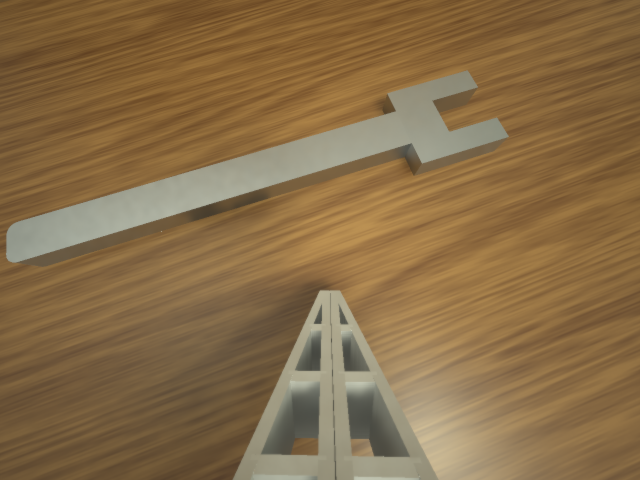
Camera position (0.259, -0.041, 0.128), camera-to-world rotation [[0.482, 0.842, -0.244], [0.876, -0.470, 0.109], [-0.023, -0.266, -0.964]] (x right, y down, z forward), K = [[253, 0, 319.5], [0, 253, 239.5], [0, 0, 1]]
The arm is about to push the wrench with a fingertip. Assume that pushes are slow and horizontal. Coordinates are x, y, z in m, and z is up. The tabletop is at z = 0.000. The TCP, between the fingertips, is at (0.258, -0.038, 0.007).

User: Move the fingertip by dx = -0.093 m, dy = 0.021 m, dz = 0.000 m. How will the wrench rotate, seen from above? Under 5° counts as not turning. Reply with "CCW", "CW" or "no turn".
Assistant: CCW
